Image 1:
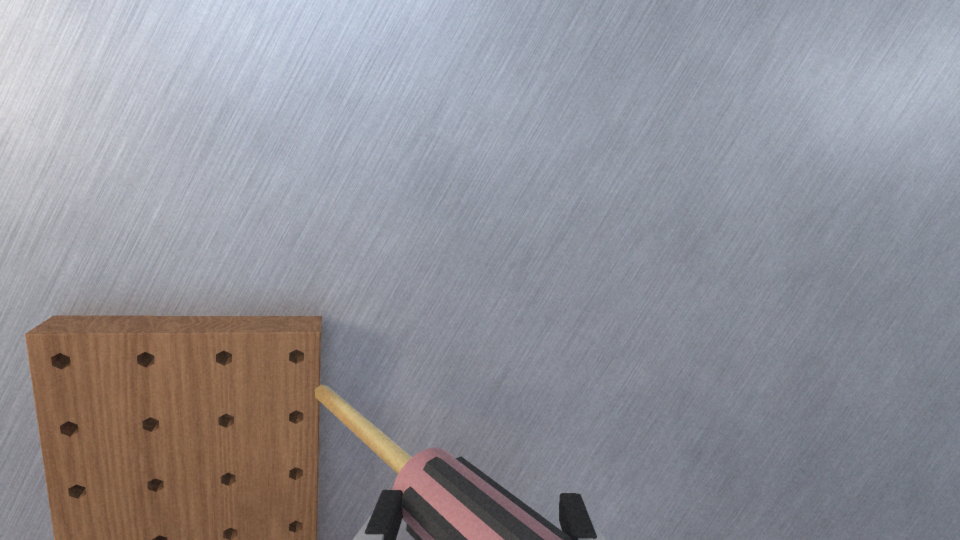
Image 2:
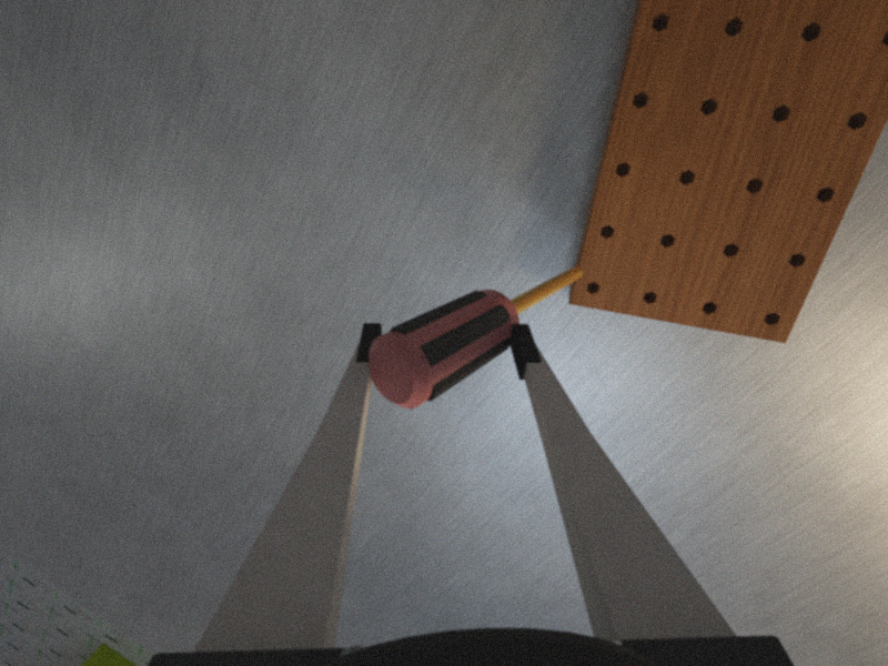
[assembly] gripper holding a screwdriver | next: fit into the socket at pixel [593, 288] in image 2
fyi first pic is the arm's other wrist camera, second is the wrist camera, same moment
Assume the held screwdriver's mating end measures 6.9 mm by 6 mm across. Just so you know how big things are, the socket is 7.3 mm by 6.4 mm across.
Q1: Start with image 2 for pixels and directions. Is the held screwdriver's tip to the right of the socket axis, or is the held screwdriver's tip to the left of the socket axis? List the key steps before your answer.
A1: Tip at (577, 272), socket at (593, 288)
Gap along the axis ≈ 14.0 mm
Pushed straight in, it lands at (576, 265)
Its miss has a component of 19.0 px left
Scale that way ≈ 1.91 px/mm
Offset = 19.0 / 1.91 = 9.9 mm
=> left
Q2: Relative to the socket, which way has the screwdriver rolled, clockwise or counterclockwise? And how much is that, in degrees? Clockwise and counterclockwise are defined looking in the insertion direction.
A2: 5° counterclockwise
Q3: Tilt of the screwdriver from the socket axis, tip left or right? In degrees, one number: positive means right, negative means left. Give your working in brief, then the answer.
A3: Tip at (577, 272)
50 mm back along its center line: (532, 297)
If it were straight, that would be at (580, 300)
The difference has a component of 48.3 px left
At about 2.42 px/mm, that's 48.3 / 2.42 = 20.0 mm
Its tail end leans asin(20.0 / 50) = 24° that way, so its tip points right
=> 24
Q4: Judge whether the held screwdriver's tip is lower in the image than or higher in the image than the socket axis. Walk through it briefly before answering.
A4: Tip at (577, 272), socket at (593, 288)
Gap along the axis ≈ 14.0 mm
Pushed straight in, it lands at (576, 265)
Its miss has a component of 21.1 px toward the top of the picture
Scale that way ≈ 1.8 px/mm
Offset = 21.1 / 1.8 = 11.7 mm
=> higher
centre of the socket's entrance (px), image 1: (296, 356)
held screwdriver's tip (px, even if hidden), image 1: (321, 391)
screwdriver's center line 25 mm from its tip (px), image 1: (345, 413)
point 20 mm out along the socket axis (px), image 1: (293, 376)
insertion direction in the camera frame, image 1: [-0.27, -0.27, 0.92]
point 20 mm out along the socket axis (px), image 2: (595, 298)
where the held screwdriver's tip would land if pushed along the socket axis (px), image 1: (321, 377)
